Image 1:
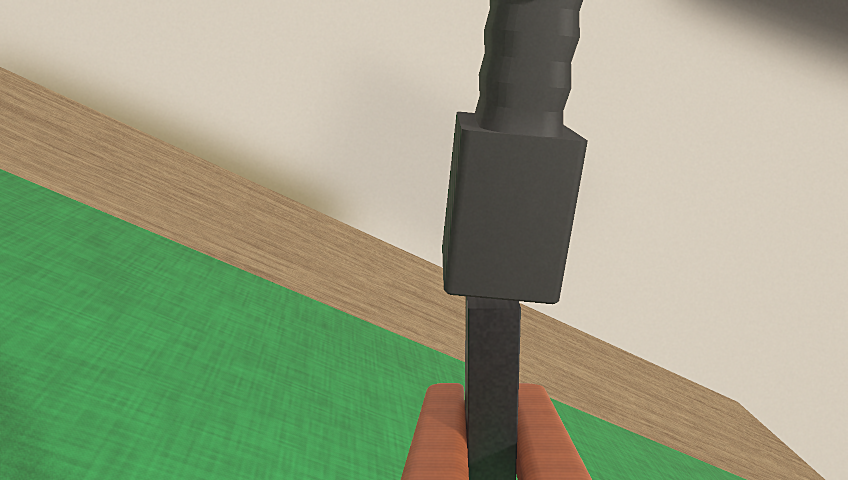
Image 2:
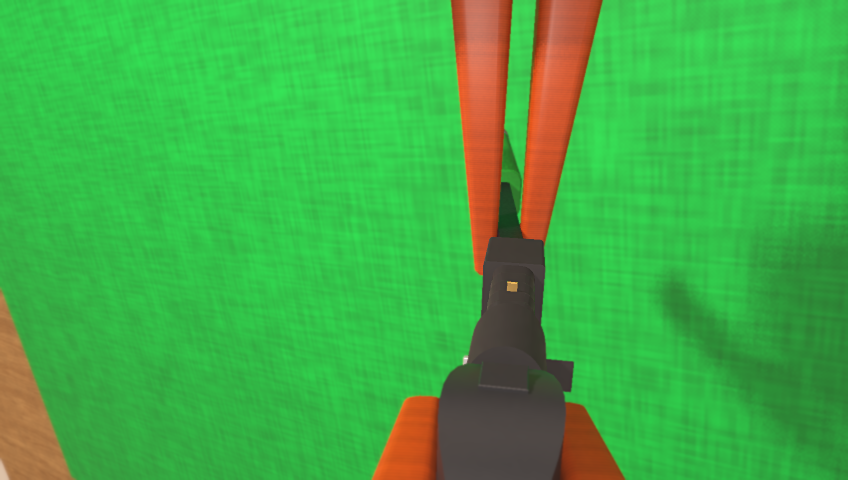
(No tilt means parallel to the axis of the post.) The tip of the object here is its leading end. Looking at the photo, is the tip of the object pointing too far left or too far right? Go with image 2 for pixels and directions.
It's pointing too far right.
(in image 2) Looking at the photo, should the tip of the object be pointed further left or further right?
It should be pointed further left.
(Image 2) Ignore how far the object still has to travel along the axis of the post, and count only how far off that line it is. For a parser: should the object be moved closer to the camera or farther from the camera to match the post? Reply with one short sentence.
It should be moved farther from the camera.
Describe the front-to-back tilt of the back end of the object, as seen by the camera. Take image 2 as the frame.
Leaning toward the camera
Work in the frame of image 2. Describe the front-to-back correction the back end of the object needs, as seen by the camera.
Leaning away from the camera
